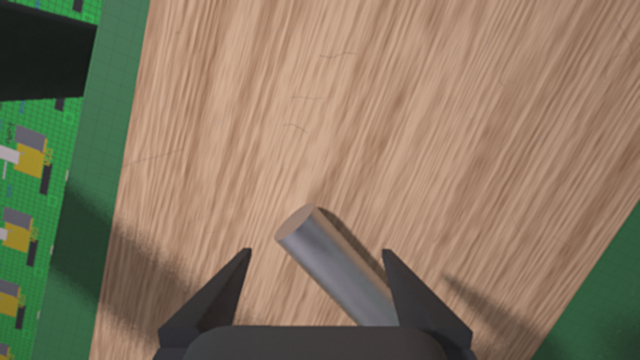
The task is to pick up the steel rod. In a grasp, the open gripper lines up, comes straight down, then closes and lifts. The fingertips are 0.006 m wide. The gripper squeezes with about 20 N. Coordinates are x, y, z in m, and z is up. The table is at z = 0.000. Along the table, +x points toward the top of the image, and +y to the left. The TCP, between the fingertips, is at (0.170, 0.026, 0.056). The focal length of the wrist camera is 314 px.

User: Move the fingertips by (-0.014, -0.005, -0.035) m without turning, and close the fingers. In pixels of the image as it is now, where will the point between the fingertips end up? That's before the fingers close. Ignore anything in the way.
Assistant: (324, 243)

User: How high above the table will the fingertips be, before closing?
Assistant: 0.021 m

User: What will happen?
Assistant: It slips out of the fingers as they lift.

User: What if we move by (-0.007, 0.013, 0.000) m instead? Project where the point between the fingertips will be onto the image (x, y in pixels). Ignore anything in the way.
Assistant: (292, 262)

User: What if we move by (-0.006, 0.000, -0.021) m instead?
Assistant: (317, 242)
